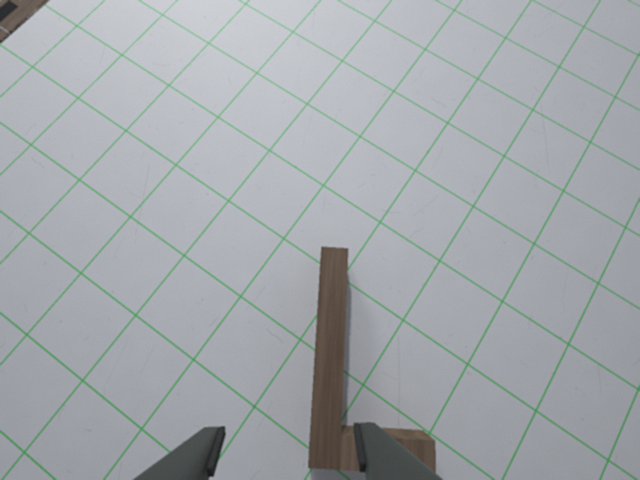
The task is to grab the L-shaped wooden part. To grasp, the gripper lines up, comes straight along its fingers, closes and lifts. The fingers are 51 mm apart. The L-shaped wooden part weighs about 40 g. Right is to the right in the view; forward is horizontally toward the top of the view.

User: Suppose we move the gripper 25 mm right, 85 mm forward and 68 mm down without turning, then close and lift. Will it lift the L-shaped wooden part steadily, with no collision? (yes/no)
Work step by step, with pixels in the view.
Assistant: Open fingertips: [298, 257] and [377, 256]
Their height above the table: 10 mm
Way in: clear.
The fingers overlap it by 17 mm from their tips.
Width at the pads: 17 mm
Once gripped, the pads press on it about 5° from head-on.
Weight: about 40 g
Center of mass: [344, 377]
The pads can hold that.
Answer: yes
